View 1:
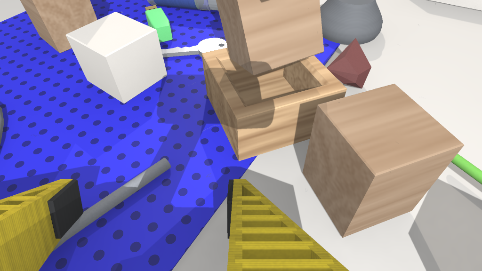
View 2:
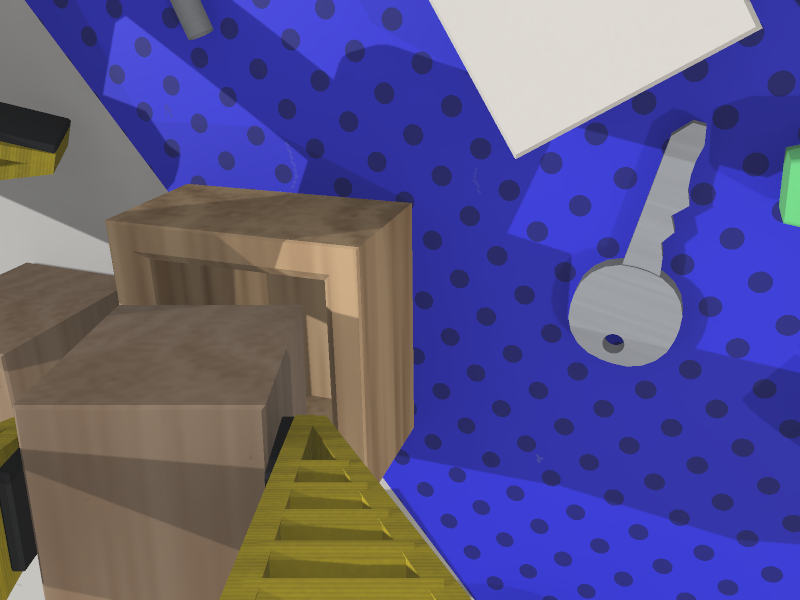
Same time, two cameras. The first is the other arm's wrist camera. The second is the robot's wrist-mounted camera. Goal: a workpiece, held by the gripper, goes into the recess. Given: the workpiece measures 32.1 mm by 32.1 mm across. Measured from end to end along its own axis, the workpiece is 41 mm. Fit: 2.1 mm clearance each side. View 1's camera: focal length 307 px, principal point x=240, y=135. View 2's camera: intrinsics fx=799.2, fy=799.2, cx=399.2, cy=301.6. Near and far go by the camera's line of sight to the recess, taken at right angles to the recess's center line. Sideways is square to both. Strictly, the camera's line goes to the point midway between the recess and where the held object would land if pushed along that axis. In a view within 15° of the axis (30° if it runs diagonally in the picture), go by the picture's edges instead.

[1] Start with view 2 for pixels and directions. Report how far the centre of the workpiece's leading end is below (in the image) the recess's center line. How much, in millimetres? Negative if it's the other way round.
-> +1.0
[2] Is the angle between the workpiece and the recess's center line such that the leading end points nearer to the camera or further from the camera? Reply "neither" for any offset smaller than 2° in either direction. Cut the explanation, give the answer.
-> further
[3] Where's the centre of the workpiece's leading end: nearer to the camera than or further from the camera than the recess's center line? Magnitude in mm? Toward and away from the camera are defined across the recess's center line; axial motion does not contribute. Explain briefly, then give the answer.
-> View 2: leading end at x=217, y=387, recess at x=237, y=362
View 1: leading end at x=273, y=56, recess at x=269, y=69
Let g be the gap along the axis, d the offset away from view 2's camera, and s the offset downward in view 2
s ≈ 1.0 mm
In view 2 it looks 5.6 mm out along the axis: 0.66 g + 0.75 d = 5.6
In view 1 it looks 5.8 mm out along the axis: 0.82 g - 0.2 d + 0.54 s = 5.8
Solving: g = 6.8 mm, d = 1.5 mm
Answer: further, 1.5 mm
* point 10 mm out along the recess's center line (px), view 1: x=270, y=50
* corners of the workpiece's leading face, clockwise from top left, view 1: x=231, y=59, x=289, y=40, x=322, y=52, x=254, y=75
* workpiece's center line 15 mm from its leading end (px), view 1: x=267, y=22
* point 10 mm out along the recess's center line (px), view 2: x=208, y=387
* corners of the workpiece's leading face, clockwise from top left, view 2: x=122, y=306, x=299, y=306, x=306, y=463, x=140, y=463
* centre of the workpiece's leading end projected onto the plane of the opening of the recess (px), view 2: x=236, y=370
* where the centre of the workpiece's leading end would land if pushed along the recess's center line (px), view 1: x=272, y=68
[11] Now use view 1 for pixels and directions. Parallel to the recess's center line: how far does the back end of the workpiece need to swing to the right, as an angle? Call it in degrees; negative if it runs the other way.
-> +13
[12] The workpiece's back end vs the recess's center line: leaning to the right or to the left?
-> left
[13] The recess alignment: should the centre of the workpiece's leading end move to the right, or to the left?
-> left
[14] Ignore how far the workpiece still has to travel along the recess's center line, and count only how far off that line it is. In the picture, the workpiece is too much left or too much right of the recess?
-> Too much right
